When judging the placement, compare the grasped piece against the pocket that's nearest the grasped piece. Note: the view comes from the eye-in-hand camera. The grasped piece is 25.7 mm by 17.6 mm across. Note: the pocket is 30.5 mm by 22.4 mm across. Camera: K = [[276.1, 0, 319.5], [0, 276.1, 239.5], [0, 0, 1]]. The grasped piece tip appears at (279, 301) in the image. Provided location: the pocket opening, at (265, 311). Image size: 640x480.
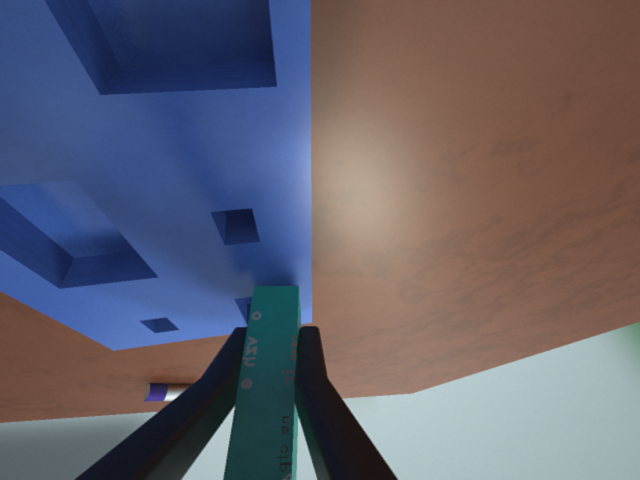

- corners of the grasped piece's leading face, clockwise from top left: (255, 285), (297, 285), (300, 313), (264, 314)
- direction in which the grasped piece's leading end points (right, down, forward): [-0.02, -0.76, 0.65]
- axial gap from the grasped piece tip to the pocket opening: 0.0019 m
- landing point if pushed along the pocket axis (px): (279, 296)
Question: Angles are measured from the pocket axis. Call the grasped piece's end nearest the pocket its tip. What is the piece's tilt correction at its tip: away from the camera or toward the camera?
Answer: The tip needs 2° toward the camera.
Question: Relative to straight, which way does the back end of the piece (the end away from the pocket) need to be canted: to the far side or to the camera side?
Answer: Far side
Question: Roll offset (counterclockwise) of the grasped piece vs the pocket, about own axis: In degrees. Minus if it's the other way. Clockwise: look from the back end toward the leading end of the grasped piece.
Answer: 0
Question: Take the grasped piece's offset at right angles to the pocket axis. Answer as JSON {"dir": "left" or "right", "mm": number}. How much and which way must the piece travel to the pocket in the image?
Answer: {"dir": "left", "mm": 6.7}
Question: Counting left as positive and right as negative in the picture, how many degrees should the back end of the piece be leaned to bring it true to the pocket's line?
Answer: -8°
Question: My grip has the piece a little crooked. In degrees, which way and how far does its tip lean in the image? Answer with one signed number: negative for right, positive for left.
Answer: -8°
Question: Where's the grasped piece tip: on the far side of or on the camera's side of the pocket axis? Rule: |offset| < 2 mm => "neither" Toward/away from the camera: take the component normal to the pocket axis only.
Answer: camera's side
